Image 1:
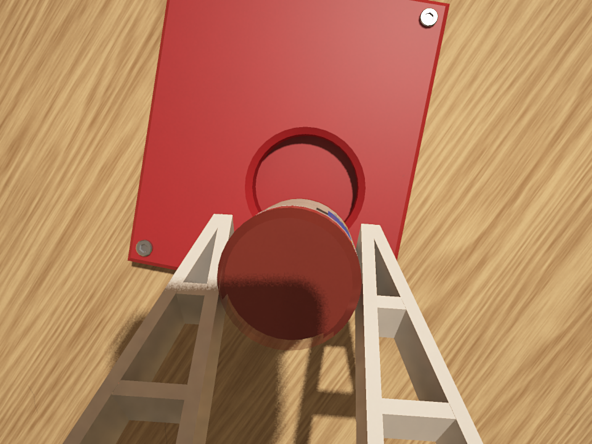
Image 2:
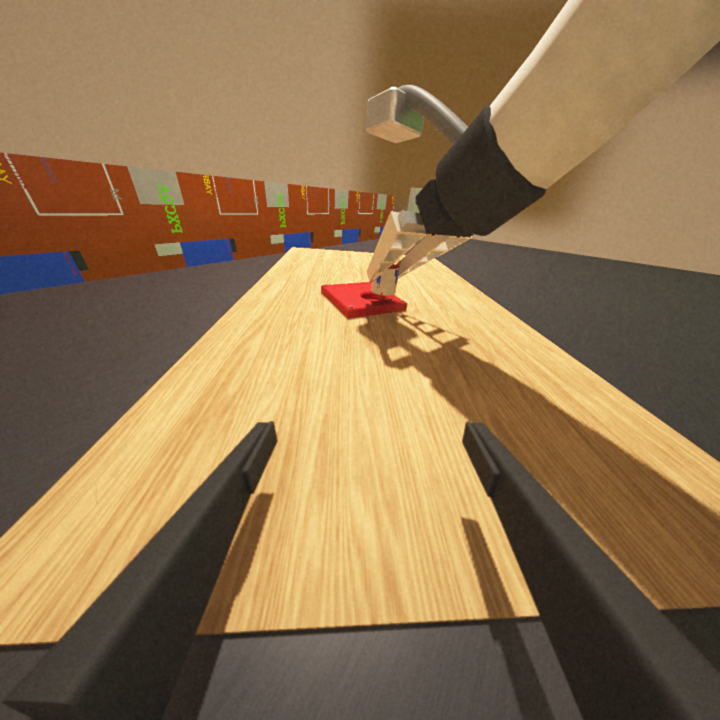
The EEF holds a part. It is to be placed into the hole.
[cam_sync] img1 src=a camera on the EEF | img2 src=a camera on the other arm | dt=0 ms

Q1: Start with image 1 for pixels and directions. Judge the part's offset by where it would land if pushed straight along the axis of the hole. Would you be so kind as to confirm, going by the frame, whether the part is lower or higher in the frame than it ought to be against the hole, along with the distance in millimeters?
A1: Lower, 18.1 mm
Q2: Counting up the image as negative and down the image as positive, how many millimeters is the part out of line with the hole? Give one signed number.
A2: +18.1 mm
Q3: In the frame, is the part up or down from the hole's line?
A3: It's down from the line in the frame.
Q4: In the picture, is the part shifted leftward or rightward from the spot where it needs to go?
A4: It's shifted leftward.
